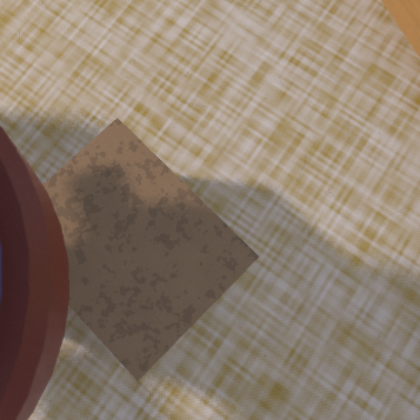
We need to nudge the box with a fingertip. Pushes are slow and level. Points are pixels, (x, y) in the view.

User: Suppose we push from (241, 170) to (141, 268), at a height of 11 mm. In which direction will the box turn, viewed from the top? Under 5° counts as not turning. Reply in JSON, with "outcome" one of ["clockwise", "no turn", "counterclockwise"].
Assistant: {"outcome": "clockwise"}
